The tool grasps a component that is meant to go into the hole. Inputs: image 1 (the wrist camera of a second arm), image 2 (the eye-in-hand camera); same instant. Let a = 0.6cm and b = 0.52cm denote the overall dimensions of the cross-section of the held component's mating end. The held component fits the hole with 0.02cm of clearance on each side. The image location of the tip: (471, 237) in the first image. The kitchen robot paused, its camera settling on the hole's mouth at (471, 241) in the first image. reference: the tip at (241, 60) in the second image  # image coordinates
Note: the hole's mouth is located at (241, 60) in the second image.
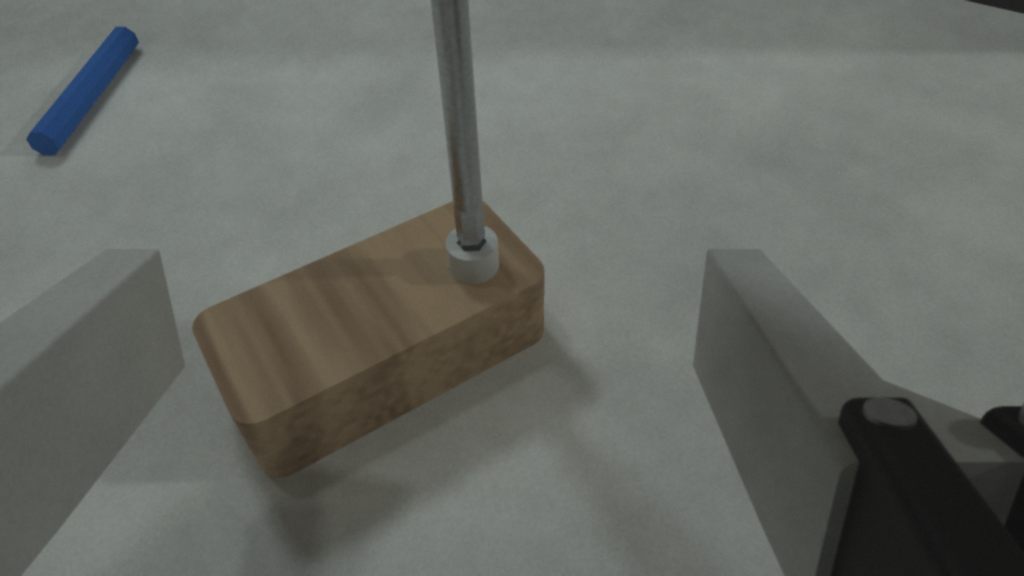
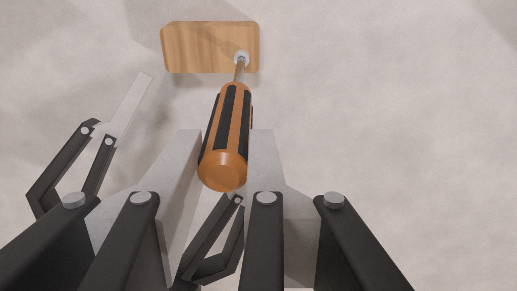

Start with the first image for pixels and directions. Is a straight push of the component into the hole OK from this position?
Yes. It's lined up and straight, so push it straight in.
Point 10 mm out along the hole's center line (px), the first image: (468, 206)
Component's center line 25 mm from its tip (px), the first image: (462, 142)
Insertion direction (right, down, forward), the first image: [0.02, 0.67, 0.75]
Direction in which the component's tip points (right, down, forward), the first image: [0.02, 0.67, 0.75]
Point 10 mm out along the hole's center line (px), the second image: (240, 64)
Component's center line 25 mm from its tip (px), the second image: (239, 71)
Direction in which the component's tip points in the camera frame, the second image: [0.00, -0.53, 0.85]
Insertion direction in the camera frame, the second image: [0.00, -0.53, 0.85]
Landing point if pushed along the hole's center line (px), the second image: (241, 59)
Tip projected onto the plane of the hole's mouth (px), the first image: (471, 241)
